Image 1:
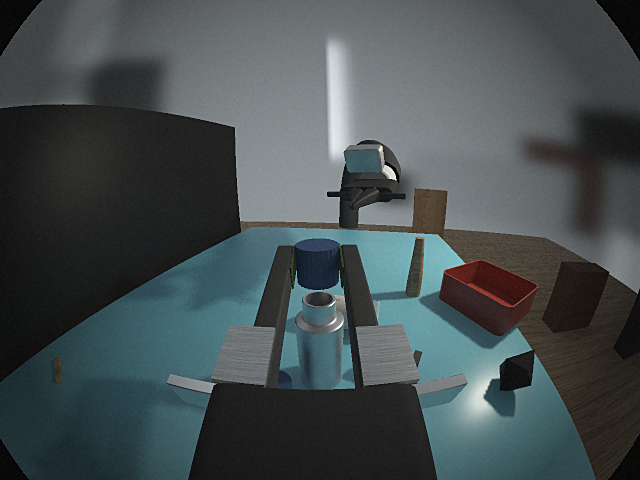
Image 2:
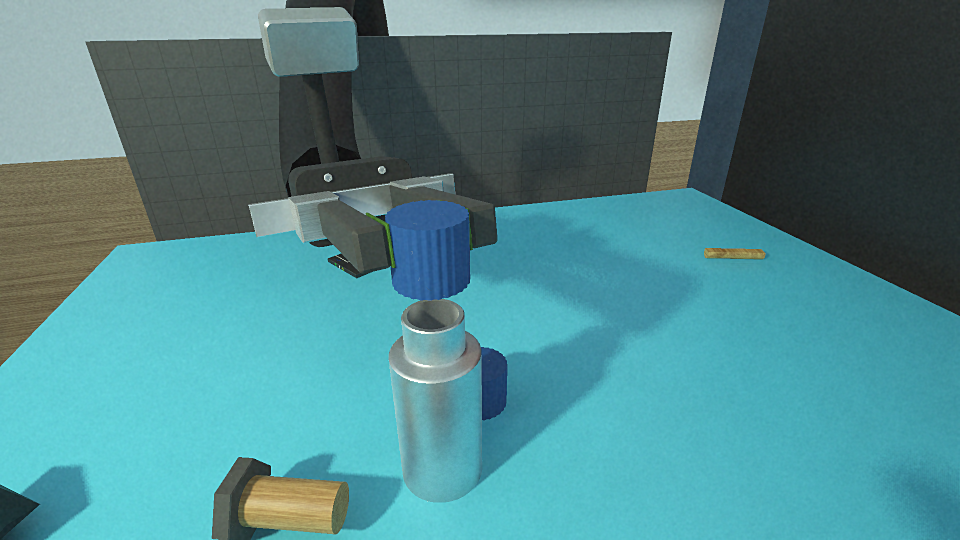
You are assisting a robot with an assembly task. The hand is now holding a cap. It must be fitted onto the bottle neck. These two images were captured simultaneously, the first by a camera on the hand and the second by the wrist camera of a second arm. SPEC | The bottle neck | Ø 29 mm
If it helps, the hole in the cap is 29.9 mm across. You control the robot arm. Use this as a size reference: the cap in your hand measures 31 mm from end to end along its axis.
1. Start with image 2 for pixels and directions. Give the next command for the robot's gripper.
It's lined up and straight, so slide it straight on.
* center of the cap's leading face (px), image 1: (318, 280)
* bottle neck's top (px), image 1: (318, 298)
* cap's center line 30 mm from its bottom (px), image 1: (317, 245)
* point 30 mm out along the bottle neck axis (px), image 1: (318, 266)
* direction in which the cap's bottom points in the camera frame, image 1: [0.02, 0.95, 0.31]
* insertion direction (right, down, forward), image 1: [0.02, 0.95, 0.31]
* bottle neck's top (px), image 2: (432, 314)
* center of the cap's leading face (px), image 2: (431, 280)
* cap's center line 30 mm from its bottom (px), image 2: (427, 216)
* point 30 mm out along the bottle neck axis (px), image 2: (429, 255)
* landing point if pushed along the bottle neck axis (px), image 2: (433, 314)
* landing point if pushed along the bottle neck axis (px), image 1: (318, 298)

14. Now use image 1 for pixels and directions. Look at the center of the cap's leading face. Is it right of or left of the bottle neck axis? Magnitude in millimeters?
left, 0.3 mm
